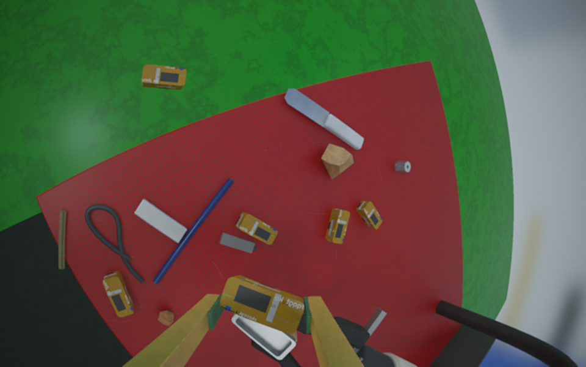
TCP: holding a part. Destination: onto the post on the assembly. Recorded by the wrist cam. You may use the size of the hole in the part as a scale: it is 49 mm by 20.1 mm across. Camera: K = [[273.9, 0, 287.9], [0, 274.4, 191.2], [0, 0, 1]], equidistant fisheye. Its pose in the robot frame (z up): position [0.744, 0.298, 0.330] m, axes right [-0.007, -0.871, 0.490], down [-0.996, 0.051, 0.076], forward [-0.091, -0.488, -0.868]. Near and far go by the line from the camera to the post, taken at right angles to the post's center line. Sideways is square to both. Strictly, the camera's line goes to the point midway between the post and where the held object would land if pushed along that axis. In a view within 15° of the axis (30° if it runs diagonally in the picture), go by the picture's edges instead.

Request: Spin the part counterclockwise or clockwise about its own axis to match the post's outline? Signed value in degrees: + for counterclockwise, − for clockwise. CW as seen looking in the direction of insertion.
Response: -21

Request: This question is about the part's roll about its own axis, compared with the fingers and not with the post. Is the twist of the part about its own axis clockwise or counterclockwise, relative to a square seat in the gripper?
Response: clockwise

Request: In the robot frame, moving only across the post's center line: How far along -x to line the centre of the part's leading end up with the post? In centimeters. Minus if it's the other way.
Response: 2.47

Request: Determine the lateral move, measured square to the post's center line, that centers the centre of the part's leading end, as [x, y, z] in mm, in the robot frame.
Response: [-24.7, 5.8, 5.3]

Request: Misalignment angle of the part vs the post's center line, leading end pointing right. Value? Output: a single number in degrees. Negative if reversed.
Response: 2

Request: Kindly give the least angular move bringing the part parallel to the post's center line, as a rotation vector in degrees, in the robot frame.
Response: [2, -2, 1]

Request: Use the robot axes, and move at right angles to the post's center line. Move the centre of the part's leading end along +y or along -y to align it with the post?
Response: +y

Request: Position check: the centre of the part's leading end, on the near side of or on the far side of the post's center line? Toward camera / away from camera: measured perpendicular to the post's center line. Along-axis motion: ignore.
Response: near side

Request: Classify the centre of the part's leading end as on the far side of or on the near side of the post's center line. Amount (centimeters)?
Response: 2.47 cm to the near side

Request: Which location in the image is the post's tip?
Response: (263, 332)

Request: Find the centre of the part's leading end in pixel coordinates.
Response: (265, 301)

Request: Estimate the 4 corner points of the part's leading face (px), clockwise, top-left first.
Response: (236, 273), (306, 299), (294, 328), (225, 302)

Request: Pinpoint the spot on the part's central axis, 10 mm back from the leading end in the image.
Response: (263, 303)

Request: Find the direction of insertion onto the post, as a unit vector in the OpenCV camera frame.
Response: [0.02, 0.20, 0.98]

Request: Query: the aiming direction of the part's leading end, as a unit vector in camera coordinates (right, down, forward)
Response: [0.05, 0.24, 0.97]

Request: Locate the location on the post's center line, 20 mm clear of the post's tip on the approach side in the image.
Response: (260, 341)

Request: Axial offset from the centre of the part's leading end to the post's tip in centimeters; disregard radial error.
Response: 0.89 cm

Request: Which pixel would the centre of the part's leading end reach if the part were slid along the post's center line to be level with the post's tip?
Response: (266, 299)
